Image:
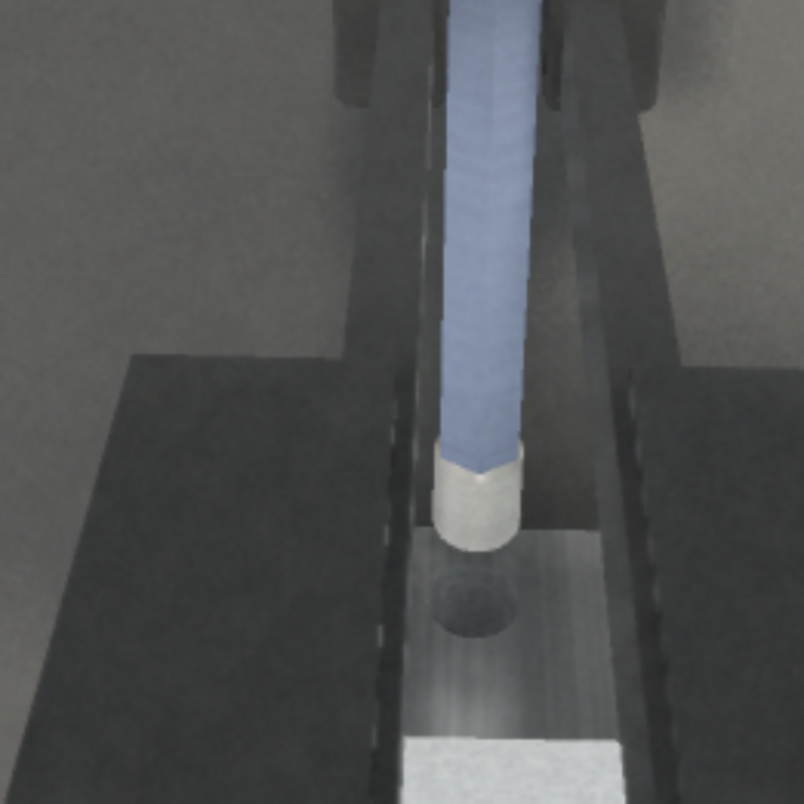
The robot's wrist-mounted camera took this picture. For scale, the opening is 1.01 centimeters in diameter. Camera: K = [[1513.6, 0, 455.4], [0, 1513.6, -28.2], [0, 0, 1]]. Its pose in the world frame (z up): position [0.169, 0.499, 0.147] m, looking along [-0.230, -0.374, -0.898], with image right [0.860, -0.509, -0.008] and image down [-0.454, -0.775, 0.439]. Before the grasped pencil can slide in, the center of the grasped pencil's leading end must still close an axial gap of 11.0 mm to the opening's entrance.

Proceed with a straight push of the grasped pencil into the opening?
Yes. It's lined up and straight, so push it straight in.
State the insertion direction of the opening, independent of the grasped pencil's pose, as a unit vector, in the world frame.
[-0.53, -0.85, 0.00]
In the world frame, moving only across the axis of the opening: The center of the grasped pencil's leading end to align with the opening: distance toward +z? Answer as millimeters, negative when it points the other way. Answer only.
0.0
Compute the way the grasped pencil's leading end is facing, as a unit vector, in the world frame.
[-0.53, -0.85, 0.00]
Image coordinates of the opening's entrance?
[473, 599]
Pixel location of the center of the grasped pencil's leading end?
[476, 524]
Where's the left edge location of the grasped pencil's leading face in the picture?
[442, 523]
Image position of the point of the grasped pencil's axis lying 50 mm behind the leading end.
[490, 118]
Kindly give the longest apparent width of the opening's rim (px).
93 px
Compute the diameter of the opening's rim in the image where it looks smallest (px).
75 px
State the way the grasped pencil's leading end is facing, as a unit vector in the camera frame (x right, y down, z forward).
[-0.02, 0.90, 0.44]
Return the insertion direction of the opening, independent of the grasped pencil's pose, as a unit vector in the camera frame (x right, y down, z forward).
[-0.02, 0.90, 0.44]
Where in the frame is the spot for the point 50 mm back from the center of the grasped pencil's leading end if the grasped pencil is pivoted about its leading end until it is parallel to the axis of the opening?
[491, 118]
